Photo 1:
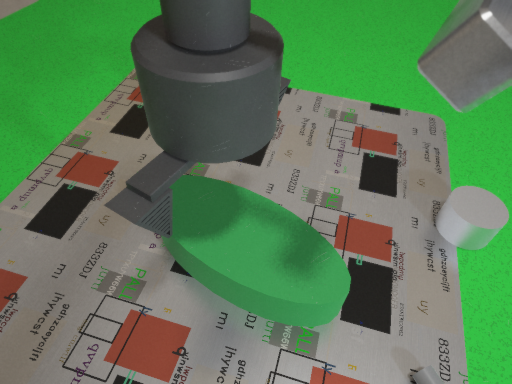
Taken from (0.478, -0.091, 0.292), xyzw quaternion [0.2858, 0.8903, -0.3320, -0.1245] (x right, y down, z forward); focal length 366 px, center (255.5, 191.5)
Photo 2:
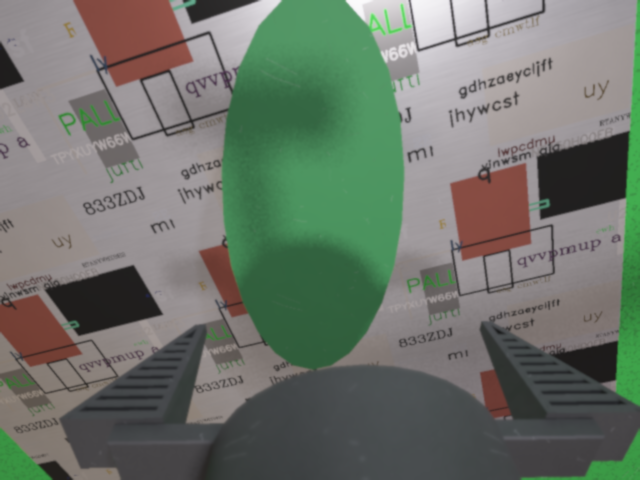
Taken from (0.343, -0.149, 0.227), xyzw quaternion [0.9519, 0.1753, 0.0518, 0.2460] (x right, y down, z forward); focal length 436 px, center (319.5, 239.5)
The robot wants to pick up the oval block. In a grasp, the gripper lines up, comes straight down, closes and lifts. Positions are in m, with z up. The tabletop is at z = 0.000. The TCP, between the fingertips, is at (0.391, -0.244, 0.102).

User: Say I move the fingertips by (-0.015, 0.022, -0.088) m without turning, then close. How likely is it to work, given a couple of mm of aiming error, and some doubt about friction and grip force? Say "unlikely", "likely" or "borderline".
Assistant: likely
